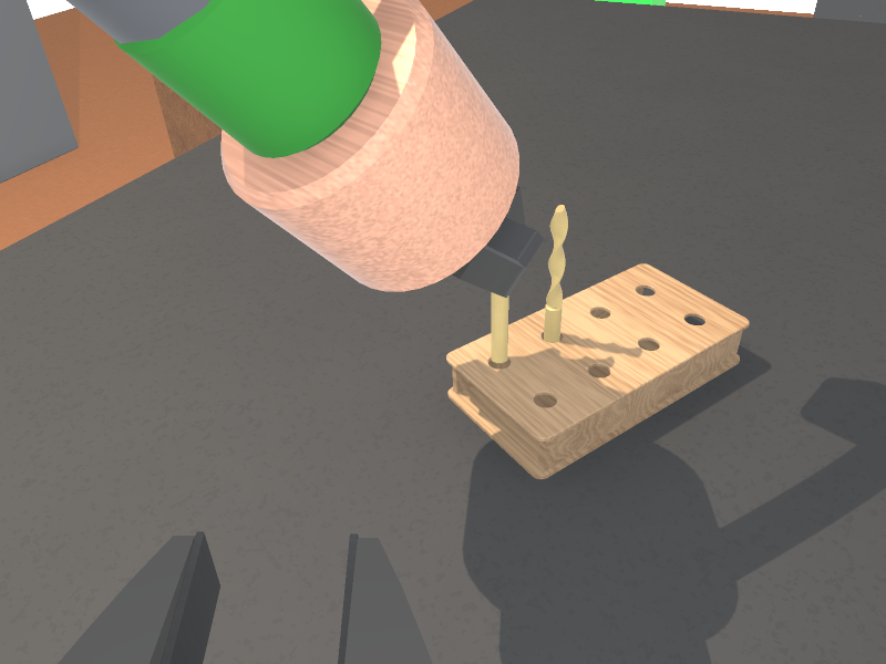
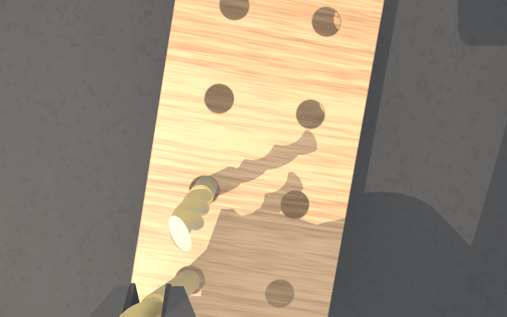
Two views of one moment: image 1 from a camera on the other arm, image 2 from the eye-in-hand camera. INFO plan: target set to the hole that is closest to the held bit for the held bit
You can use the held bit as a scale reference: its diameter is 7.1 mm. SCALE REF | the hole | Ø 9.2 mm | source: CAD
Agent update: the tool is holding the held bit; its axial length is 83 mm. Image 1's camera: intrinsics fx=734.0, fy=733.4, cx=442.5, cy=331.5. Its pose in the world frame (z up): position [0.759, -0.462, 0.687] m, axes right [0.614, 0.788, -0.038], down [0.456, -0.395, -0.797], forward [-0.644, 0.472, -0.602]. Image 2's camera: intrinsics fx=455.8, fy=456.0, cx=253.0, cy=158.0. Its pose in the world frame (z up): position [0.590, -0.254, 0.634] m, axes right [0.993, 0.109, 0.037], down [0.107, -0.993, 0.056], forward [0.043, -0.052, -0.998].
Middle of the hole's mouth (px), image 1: (499, 361)
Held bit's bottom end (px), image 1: (499, 360)
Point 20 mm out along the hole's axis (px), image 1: (499, 323)
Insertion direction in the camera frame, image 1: [0.04, 0.80, 0.60]
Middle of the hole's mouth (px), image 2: (189, 280)
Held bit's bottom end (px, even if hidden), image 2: (189, 280)
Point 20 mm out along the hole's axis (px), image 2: (182, 303)
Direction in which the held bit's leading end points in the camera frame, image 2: [0.09, 0.08, 0.99]
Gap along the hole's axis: 0.7 mm
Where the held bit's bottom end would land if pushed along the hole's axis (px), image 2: (189, 280)
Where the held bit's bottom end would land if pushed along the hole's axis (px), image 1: (499, 361)

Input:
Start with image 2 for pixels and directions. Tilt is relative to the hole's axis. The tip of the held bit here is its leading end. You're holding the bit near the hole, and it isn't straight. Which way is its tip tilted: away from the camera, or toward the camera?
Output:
away

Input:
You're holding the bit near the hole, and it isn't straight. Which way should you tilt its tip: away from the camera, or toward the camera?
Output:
toward

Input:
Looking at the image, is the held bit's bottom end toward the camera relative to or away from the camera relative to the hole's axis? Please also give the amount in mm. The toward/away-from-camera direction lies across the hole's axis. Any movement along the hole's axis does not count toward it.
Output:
0.1 mm toward

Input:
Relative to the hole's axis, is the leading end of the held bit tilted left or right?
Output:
Right

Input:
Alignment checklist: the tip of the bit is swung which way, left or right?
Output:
right
